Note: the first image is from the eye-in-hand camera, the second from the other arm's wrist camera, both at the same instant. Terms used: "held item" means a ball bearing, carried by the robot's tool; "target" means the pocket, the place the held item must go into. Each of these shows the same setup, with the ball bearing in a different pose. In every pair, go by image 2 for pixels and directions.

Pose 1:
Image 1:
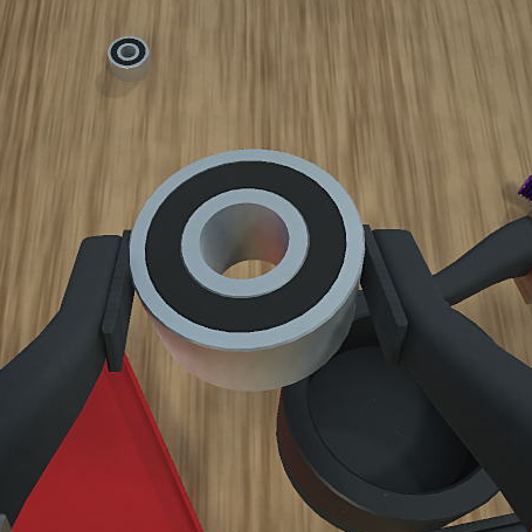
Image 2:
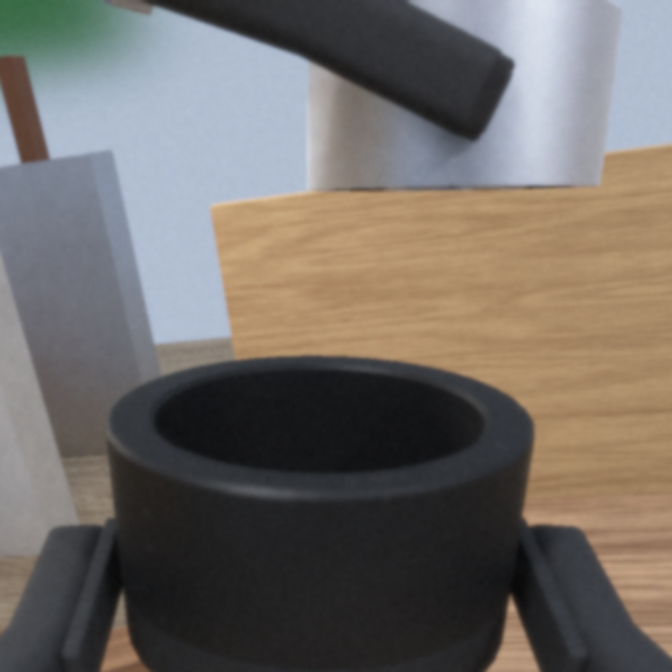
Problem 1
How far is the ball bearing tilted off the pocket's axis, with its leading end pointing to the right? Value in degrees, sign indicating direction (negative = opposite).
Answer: 1
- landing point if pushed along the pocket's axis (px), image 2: (435, 348)

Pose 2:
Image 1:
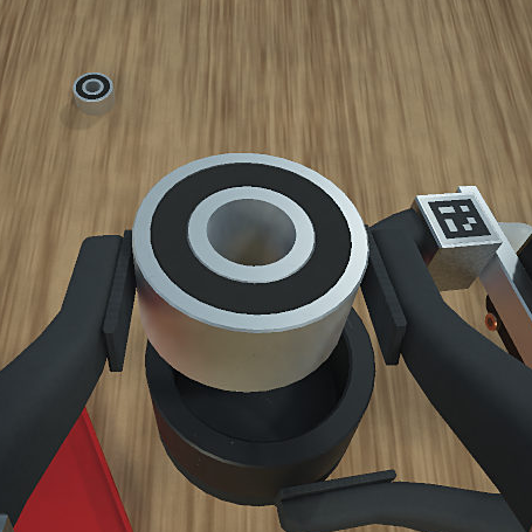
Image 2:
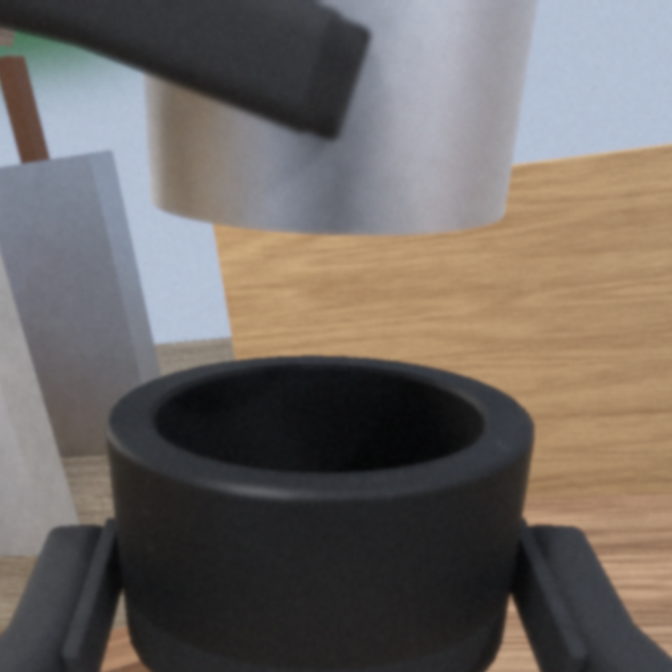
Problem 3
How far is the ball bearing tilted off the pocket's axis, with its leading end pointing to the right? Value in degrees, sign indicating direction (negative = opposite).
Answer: -2
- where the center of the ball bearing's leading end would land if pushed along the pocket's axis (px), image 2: (321, 397)

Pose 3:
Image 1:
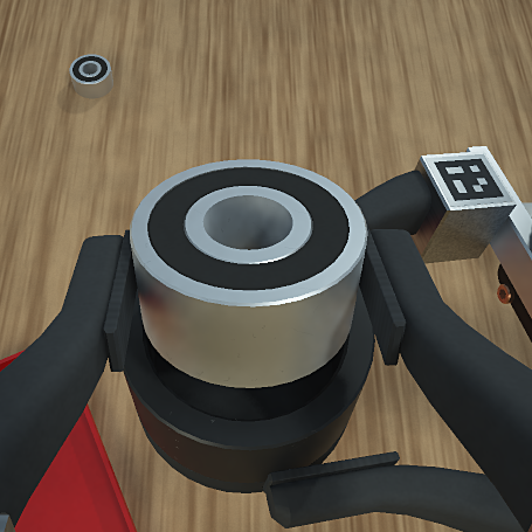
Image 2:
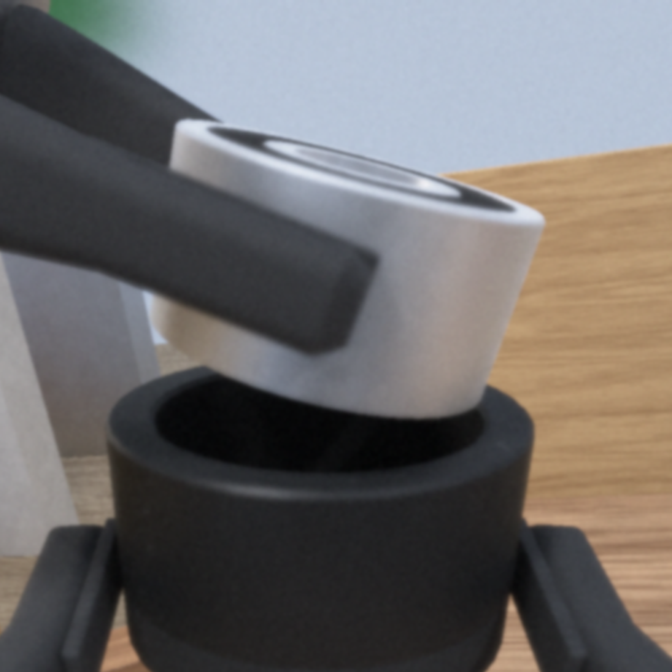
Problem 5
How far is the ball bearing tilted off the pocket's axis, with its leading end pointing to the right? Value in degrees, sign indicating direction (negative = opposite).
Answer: -13
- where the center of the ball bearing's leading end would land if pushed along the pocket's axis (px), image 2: (317, 408)

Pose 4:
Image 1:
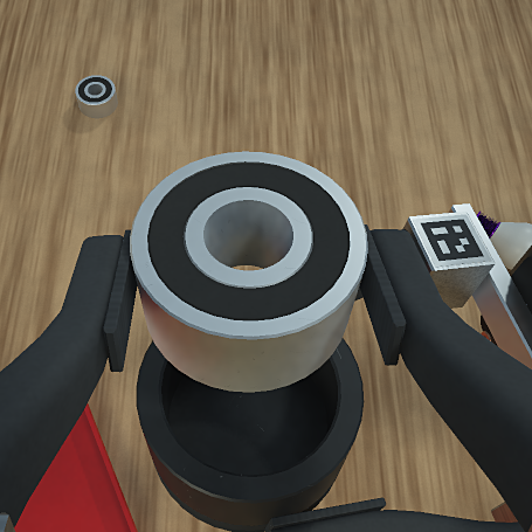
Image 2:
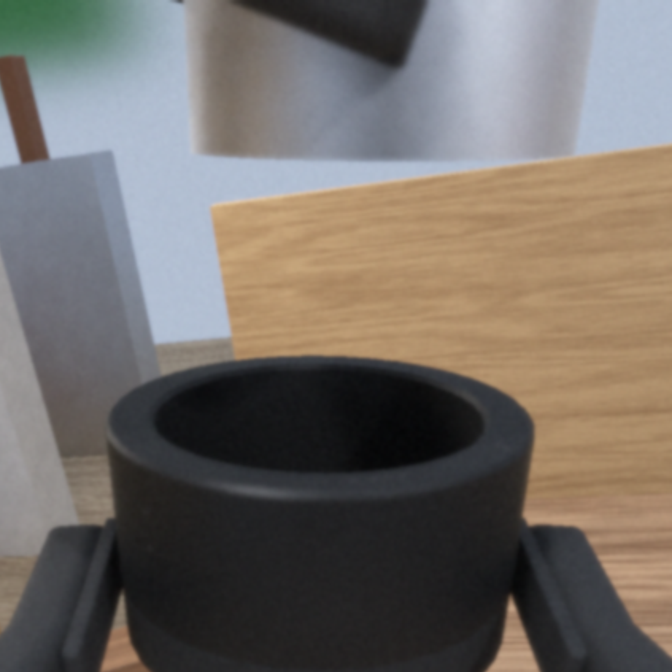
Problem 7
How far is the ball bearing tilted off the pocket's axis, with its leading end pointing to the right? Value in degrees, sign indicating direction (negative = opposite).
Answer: 0
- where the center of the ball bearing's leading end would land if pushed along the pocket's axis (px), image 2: (365, 408)
